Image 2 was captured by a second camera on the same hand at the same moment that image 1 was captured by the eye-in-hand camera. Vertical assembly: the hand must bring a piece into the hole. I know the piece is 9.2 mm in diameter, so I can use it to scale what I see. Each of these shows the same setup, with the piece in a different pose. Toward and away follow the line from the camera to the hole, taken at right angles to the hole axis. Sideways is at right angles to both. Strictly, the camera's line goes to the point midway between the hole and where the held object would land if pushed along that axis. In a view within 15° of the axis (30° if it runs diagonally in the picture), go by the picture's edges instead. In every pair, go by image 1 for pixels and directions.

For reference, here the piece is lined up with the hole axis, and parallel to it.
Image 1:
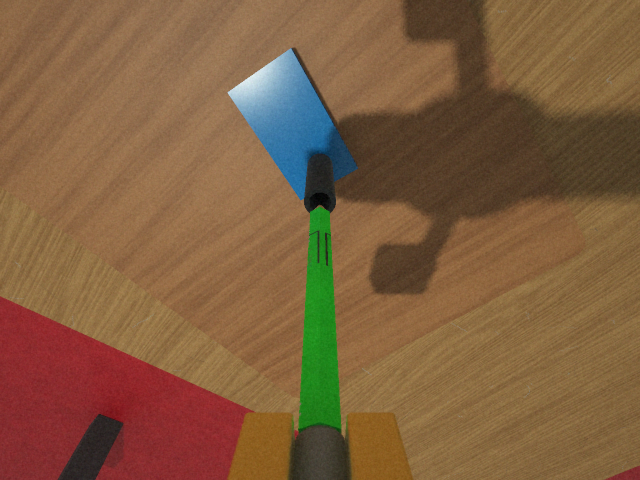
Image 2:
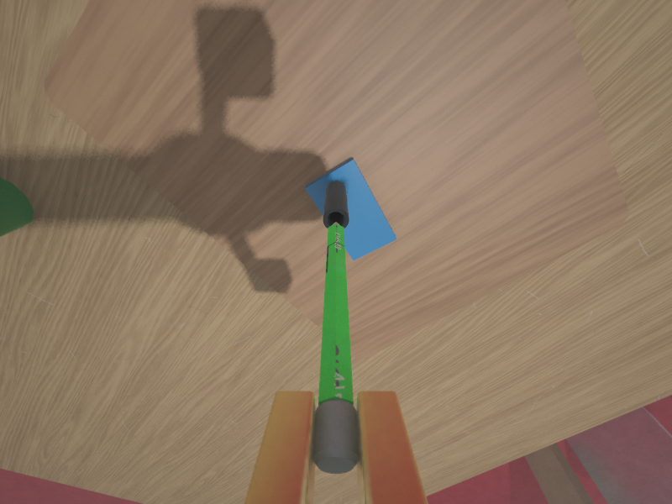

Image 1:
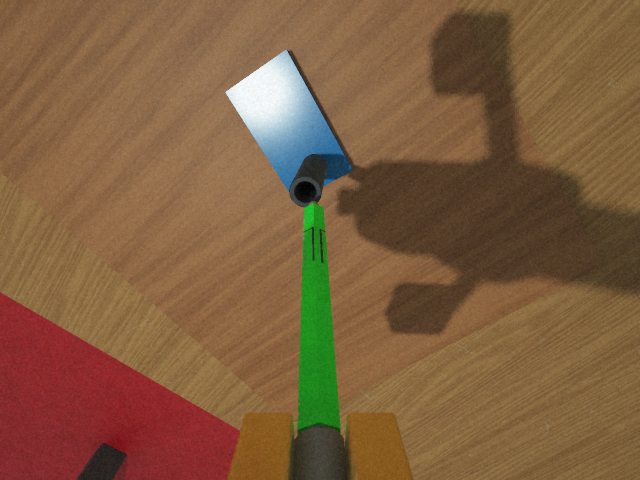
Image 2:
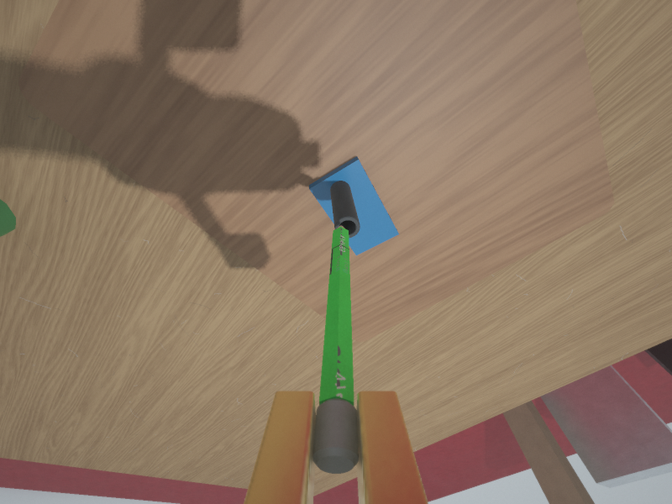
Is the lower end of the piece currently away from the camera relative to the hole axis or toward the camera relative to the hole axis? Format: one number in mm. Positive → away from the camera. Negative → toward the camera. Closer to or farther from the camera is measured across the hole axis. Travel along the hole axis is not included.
2
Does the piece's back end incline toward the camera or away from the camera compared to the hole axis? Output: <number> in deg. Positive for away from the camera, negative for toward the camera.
5

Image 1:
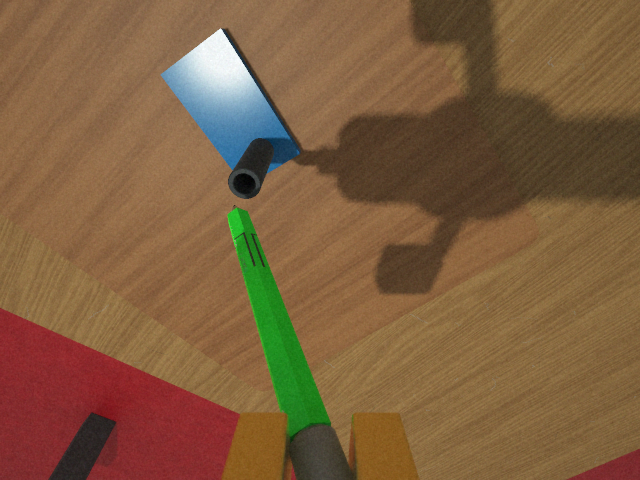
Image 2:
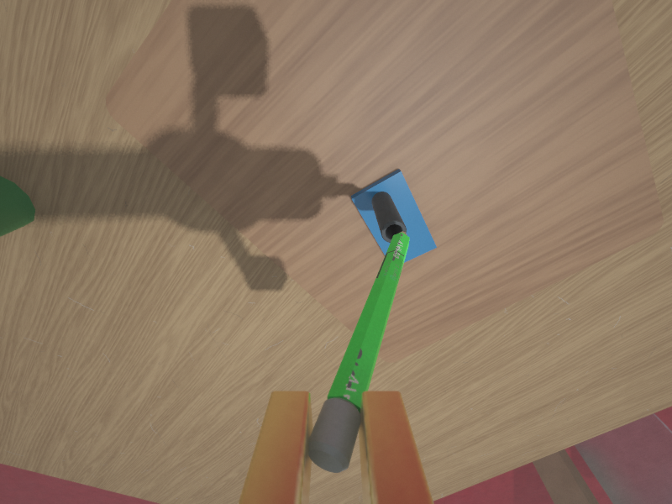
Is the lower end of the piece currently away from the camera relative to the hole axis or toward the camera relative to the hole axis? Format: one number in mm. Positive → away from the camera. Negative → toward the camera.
6

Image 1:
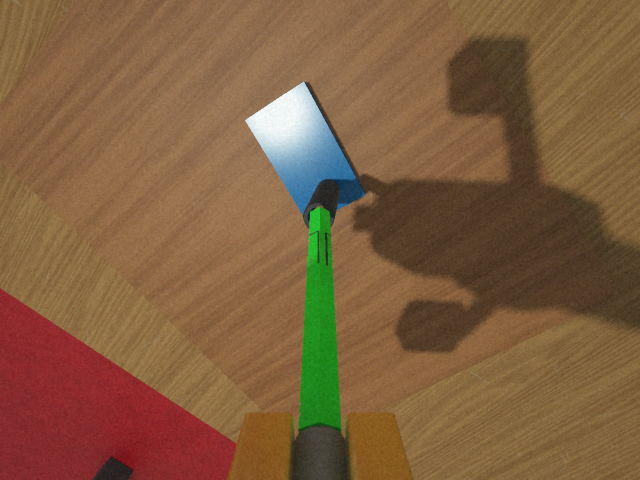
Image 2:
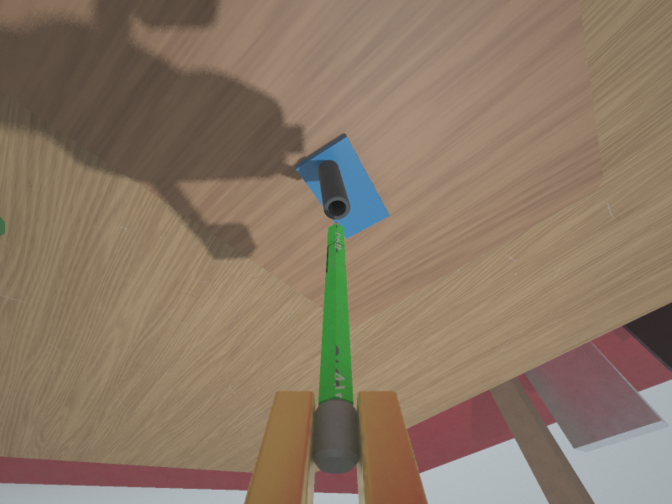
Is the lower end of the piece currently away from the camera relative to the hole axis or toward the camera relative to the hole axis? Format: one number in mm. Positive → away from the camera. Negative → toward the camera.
-7
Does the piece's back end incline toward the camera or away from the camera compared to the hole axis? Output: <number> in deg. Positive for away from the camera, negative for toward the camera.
6

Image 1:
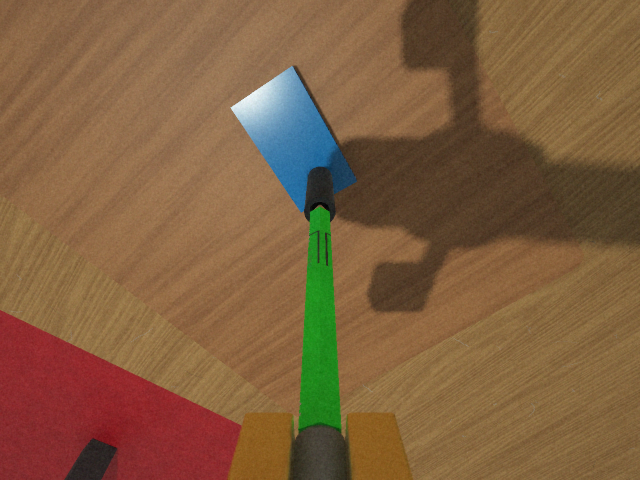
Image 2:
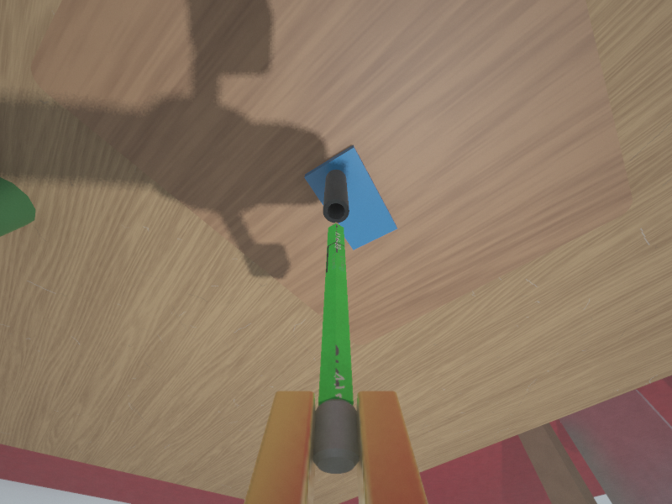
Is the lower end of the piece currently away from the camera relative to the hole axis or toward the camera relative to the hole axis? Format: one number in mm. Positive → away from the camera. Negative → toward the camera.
-5
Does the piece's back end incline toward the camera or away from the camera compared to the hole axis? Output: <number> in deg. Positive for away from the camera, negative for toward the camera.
3

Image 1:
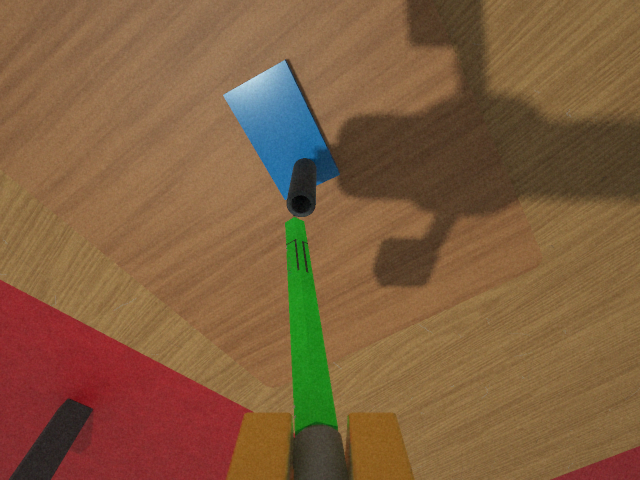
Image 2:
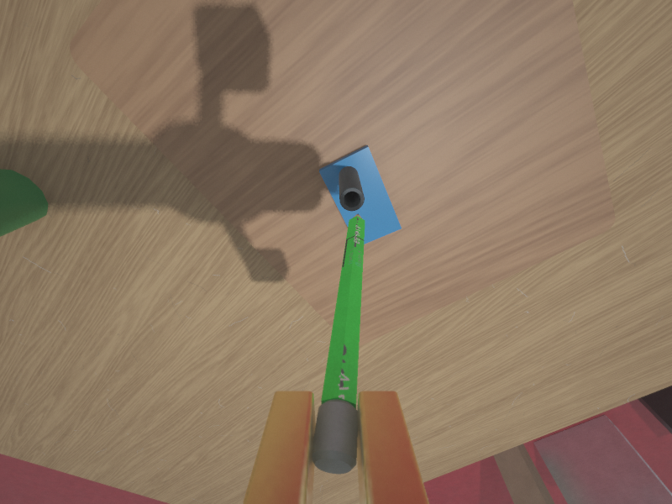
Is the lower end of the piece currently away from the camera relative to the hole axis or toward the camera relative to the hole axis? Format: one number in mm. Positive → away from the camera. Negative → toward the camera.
-2
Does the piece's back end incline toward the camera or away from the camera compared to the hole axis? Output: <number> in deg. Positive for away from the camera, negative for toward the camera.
-4
